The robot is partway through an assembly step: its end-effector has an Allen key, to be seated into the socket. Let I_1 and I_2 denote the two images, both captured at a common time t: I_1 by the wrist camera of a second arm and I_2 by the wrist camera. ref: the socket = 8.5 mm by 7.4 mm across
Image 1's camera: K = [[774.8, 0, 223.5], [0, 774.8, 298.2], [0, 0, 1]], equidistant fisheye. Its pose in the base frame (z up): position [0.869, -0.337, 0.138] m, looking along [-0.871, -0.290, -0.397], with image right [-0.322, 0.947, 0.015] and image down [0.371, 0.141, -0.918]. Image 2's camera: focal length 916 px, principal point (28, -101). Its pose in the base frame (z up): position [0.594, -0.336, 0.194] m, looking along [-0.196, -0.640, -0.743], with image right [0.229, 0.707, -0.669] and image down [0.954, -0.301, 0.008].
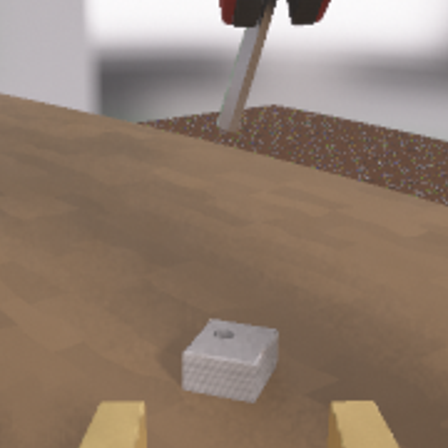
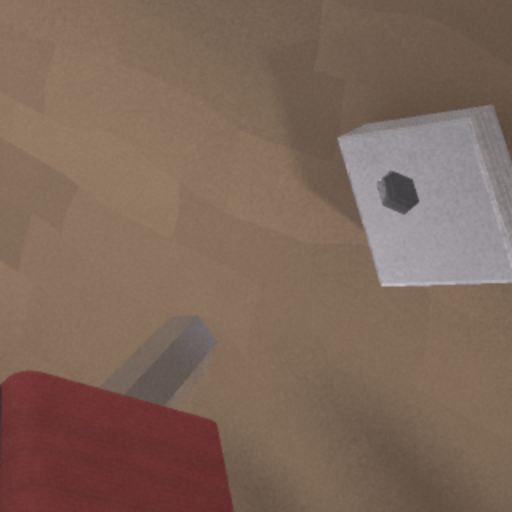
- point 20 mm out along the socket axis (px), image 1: (225, 283)
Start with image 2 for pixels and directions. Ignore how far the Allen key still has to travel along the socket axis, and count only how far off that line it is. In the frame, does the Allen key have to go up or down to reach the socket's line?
It has to go up in the frame.
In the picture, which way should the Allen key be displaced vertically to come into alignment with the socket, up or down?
Up
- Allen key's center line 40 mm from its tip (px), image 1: (261, 12)
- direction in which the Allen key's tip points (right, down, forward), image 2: [0.46, 0.09, 0.89]
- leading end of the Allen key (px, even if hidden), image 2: (190, 341)
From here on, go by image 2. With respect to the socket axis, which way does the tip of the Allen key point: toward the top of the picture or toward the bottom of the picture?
down
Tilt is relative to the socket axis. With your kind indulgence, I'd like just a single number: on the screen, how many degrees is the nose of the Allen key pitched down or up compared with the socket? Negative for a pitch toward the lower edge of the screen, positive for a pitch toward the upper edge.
-6°
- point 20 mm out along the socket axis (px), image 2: (355, 220)
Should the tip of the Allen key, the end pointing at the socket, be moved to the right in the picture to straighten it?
Yes
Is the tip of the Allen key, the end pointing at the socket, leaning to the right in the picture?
No
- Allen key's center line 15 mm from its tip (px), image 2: (152, 384)
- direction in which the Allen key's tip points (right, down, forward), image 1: [-0.28, 0.85, 0.45]
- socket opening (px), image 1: (224, 334)
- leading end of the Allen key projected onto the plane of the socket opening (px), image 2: (399, 199)
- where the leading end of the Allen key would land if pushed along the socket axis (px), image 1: (222, 335)
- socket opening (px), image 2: (397, 192)
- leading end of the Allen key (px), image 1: (226, 129)
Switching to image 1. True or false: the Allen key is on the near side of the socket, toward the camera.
True
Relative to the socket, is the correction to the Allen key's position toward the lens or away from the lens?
Away from the lens
